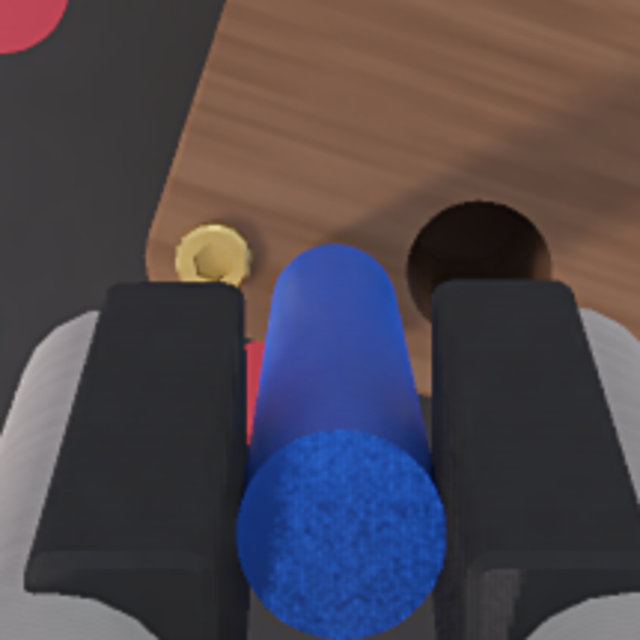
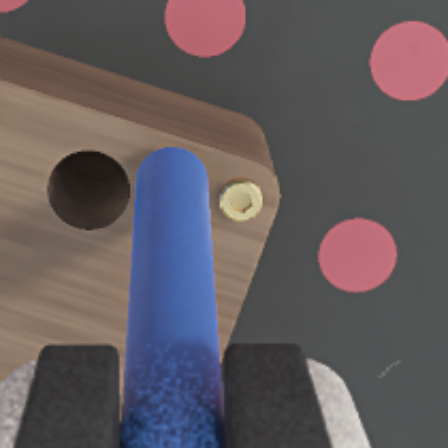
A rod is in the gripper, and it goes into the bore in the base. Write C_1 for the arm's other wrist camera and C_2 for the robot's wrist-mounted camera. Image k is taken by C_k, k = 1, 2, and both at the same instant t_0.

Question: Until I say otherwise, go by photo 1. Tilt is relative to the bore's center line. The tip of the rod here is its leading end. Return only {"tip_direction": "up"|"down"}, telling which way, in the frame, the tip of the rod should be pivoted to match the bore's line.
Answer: {"tip_direction": "up"}
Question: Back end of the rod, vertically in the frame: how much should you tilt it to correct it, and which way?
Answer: 7°, down
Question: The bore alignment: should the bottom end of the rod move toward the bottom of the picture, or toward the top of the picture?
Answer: up
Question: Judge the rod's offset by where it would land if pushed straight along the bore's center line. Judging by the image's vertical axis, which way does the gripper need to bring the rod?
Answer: Up
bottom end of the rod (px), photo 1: [334, 306]
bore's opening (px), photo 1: [479, 271]
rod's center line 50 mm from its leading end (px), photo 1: [337, 429]
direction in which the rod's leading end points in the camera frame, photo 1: [0.03, 0.02, 1.00]
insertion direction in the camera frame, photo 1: [0.03, -0.10, 0.99]
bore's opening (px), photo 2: [88, 190]
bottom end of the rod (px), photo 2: [171, 180]
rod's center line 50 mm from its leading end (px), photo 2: [172, 373]
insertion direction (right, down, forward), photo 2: [0.03, -0.26, 0.97]
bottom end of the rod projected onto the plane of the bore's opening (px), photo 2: [171, 175]
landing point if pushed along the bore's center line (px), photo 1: [333, 298]
